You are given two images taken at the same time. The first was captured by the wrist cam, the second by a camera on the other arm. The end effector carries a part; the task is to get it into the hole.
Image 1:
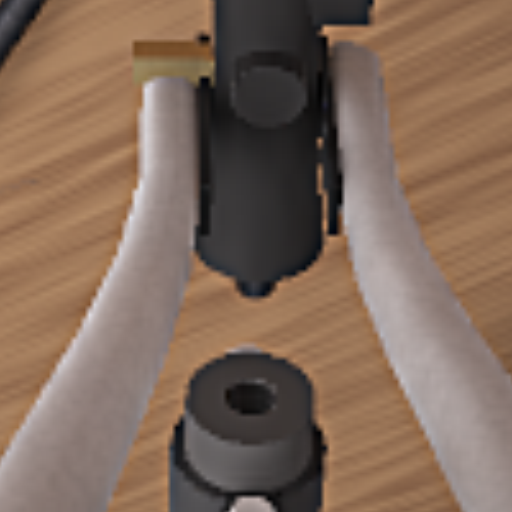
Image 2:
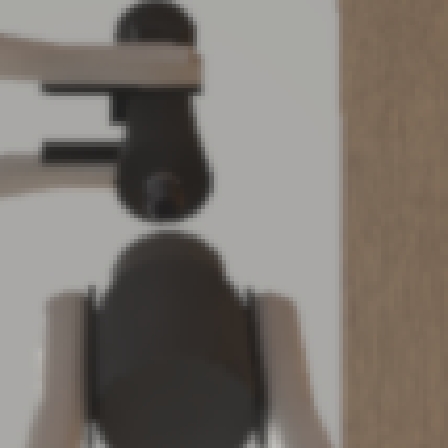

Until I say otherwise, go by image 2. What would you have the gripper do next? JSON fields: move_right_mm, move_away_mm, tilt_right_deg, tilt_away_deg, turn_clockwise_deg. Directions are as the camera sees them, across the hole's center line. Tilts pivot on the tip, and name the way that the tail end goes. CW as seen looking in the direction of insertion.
{"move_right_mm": -0.1, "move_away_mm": -0.1, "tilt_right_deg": 0, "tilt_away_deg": 0, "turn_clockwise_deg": 0}
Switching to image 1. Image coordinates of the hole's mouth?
(250, 396)
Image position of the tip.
(255, 287)
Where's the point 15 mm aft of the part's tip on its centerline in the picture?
(260, 160)
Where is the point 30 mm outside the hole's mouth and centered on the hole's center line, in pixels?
(261, 157)
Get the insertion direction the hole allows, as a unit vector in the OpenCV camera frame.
[-0.02, 0.83, 0.55]
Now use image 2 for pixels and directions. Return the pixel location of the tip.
(165, 209)
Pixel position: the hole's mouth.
(168, 279)
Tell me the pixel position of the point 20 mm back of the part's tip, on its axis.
(160, 127)
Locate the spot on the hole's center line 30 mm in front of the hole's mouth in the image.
(160, 144)
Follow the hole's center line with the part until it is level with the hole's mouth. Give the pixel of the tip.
(169, 279)
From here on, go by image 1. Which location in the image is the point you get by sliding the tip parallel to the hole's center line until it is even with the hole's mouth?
(250, 396)
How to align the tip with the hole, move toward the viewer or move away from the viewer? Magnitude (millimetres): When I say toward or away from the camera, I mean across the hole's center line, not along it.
0 mm
